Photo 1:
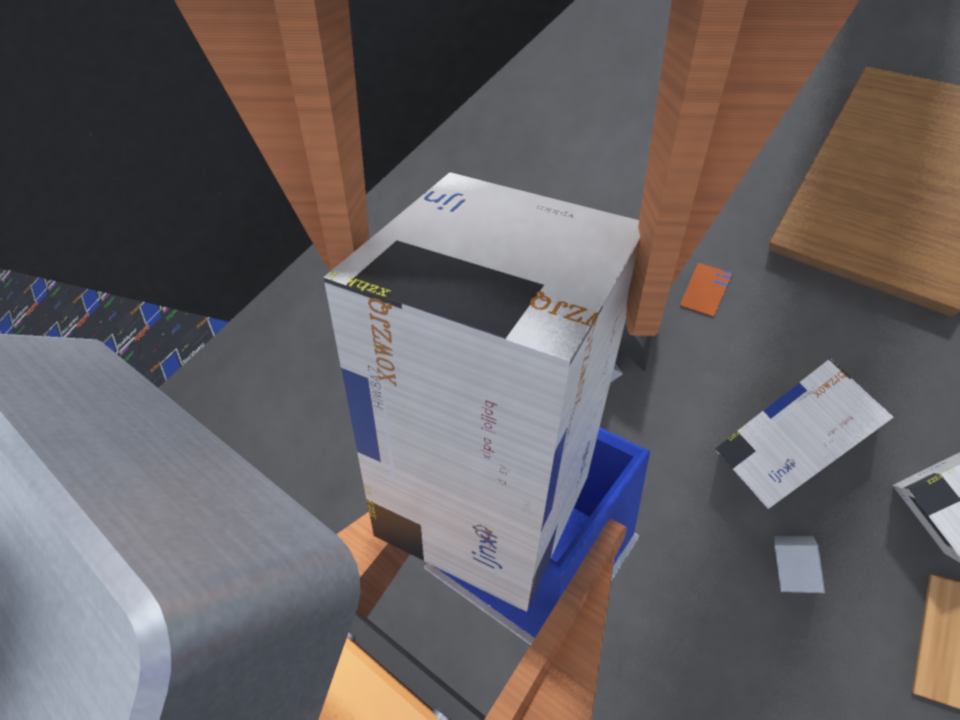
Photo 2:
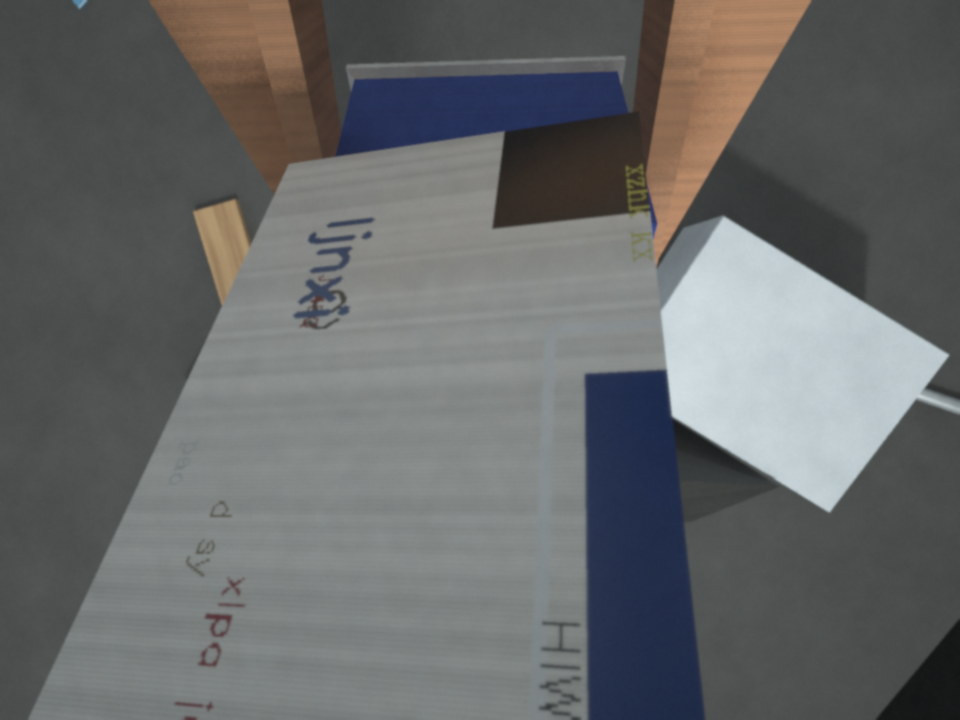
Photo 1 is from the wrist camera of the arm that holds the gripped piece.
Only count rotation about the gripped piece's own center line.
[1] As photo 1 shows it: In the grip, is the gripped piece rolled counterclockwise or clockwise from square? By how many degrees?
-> 24° clockwise
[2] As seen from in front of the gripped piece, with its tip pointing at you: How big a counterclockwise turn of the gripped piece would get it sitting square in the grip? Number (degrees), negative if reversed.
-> -24
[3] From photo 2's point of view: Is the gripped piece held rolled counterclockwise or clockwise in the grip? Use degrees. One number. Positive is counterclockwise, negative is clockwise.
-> -24
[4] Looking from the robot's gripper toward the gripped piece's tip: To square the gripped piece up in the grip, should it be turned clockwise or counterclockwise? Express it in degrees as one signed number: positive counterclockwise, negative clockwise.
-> 24
